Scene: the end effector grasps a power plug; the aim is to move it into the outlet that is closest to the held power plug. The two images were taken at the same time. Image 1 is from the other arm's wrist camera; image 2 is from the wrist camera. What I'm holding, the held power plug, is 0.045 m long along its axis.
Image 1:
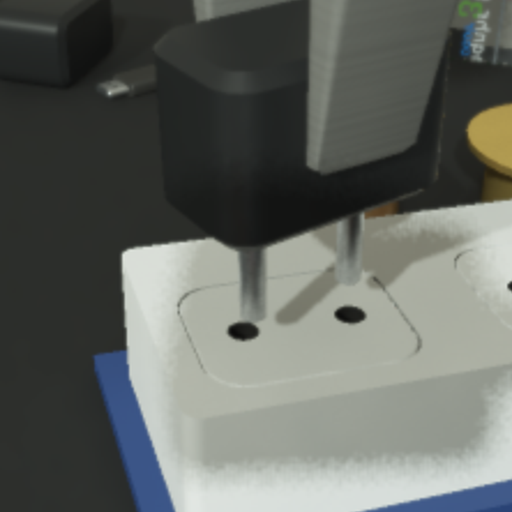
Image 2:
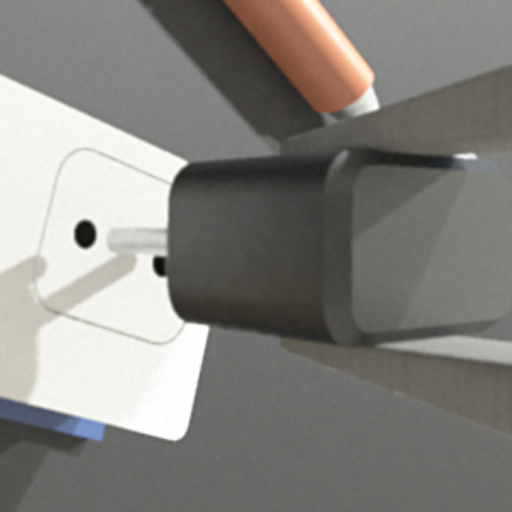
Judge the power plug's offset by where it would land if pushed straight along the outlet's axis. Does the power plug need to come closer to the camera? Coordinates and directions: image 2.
Yes.
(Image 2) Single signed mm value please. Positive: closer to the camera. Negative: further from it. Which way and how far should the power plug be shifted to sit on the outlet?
0.7
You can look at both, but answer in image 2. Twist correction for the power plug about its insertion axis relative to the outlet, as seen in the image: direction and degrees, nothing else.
clockwise 16.8°
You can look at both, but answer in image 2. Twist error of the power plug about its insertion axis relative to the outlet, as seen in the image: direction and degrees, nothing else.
counterclockwise 16.8°
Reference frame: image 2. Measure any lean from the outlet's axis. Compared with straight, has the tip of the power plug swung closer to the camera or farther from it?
closer
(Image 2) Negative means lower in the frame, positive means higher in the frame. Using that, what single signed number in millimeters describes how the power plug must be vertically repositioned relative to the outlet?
-1.8 mm
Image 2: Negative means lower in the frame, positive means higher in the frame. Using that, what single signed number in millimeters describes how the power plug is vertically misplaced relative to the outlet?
+1.8 mm
